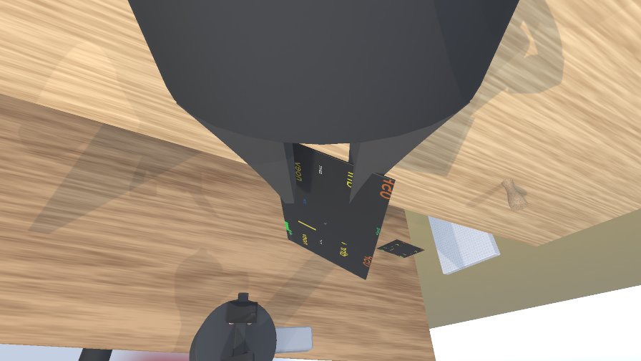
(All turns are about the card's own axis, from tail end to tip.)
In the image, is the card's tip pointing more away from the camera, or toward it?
Away
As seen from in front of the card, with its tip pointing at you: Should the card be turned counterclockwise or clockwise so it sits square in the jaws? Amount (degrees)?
Clockwise, 29°
